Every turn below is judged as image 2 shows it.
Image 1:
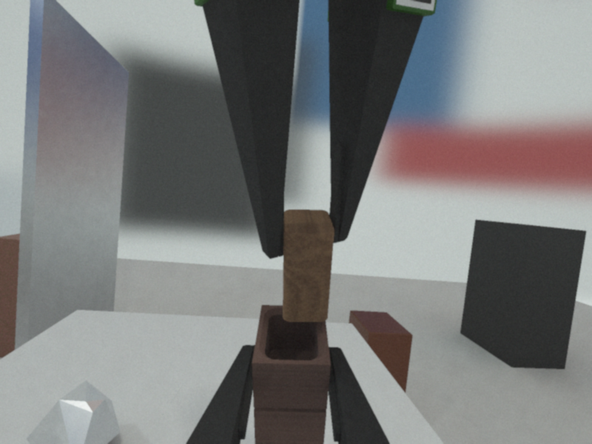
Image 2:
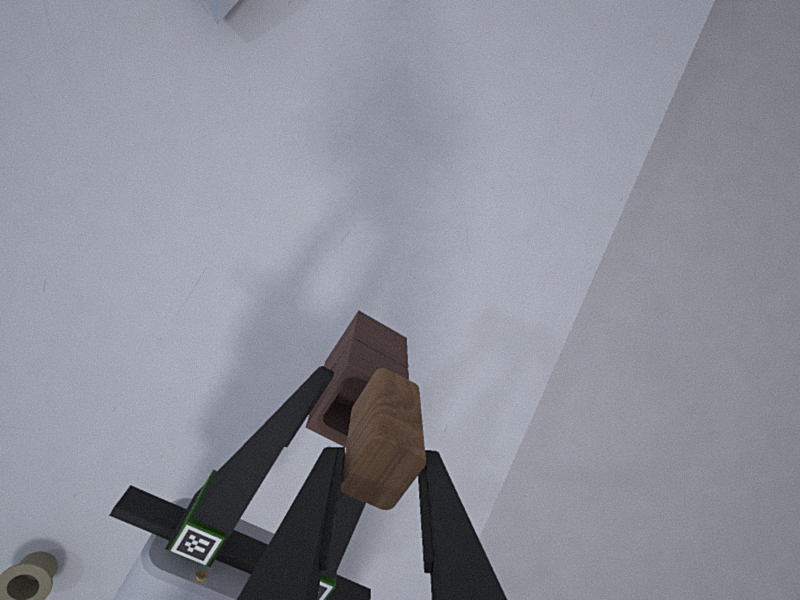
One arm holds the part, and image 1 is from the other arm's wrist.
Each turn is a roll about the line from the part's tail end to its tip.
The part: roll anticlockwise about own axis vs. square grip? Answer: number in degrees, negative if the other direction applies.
-27.4
